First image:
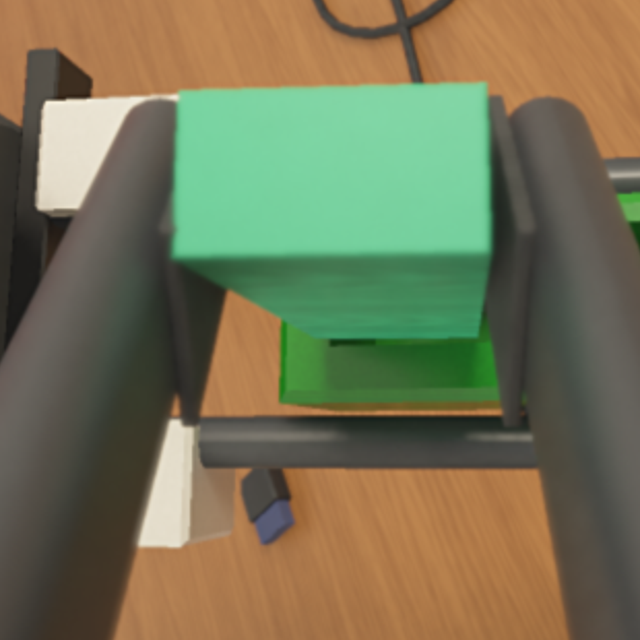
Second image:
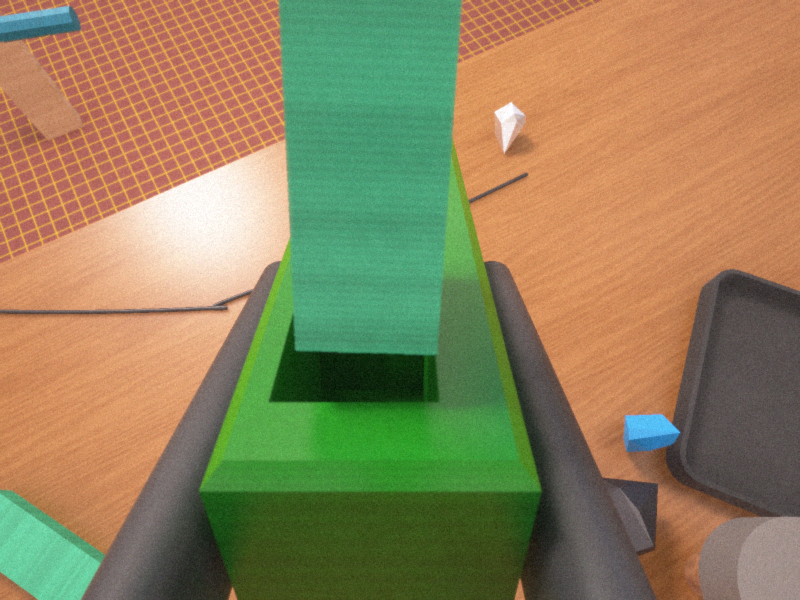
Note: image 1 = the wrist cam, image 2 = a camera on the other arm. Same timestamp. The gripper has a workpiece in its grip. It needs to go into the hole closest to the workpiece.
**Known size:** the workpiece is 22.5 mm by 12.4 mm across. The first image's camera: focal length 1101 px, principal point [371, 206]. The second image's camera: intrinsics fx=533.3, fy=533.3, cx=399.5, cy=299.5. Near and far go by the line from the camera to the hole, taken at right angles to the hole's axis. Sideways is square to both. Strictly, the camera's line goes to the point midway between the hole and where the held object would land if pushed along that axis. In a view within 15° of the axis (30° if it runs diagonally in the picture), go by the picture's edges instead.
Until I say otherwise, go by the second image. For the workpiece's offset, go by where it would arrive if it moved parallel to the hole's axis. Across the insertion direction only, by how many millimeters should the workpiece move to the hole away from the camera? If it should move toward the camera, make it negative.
+2 mm

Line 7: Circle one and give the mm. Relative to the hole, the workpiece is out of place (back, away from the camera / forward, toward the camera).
Forward, toward the camera, 2 mm

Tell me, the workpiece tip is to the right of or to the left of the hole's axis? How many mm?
1 mm right

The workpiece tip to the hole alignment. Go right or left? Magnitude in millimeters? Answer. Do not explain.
1 mm left

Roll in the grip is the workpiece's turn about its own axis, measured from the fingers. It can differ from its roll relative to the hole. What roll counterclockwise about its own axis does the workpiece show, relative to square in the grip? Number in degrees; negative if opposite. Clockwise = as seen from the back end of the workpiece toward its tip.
0

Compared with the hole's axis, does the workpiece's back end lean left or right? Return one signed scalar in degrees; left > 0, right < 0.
-3

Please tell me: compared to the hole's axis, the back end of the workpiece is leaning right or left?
Right

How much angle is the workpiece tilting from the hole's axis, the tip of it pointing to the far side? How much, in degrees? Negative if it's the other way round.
-12
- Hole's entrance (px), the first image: [416, 287]
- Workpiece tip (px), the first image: [396, 294]
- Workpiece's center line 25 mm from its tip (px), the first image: [383, 270]
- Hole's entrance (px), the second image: [362, 318]
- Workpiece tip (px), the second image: [372, 303]
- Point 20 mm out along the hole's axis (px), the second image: [353, 145]
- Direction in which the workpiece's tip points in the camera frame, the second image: [-0.03, 0.92, 0.39]
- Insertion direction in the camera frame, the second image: [0.00, 0.82, 0.57]
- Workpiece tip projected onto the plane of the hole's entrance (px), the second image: [373, 329]
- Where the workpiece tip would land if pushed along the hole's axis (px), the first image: [402, 297]

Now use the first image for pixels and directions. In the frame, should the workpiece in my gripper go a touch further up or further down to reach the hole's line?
up

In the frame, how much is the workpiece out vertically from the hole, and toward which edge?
2 mm, toward the bottom edge
